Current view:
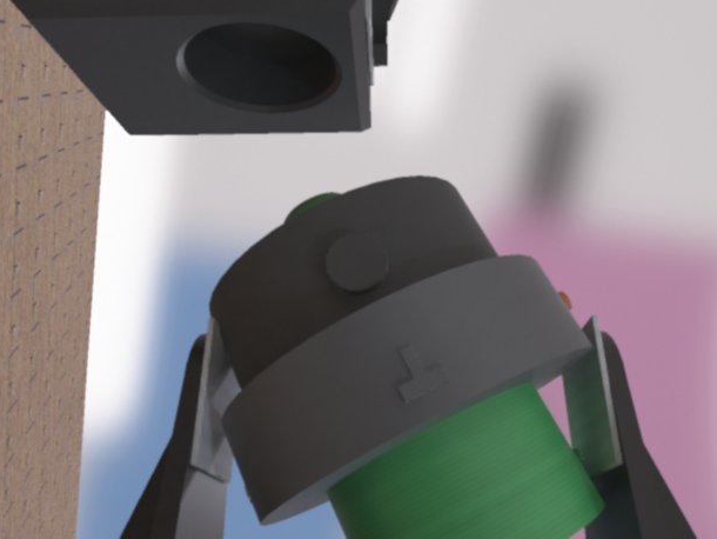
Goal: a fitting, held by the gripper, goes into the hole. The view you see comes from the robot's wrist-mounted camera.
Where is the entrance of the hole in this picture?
(261, 73)
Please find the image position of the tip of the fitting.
(315, 212)
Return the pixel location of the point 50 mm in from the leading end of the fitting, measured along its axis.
(445, 467)
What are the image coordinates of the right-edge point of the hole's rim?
(335, 79)
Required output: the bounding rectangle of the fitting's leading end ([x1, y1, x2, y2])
[284, 192, 345, 232]
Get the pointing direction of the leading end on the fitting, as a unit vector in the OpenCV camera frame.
[-0.44, -0.82, 0.36]
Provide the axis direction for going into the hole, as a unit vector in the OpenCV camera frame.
[0.00, -0.96, 0.27]
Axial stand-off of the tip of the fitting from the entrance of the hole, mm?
19.3 mm
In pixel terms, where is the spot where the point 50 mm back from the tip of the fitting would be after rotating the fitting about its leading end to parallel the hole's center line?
(308, 501)
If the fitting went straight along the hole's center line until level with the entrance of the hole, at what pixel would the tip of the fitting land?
(317, 118)
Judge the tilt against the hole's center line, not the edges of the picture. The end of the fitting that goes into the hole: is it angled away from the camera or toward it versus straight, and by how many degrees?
Away from the camera, 11.3°
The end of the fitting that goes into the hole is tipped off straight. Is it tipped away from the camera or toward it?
away
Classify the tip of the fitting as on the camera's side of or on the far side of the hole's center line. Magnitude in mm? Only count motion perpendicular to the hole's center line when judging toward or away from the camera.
Far side, 14.6 mm
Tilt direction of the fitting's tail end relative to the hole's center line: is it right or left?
Right
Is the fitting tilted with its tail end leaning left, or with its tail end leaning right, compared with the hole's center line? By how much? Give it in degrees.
Right, 24.8 degrees
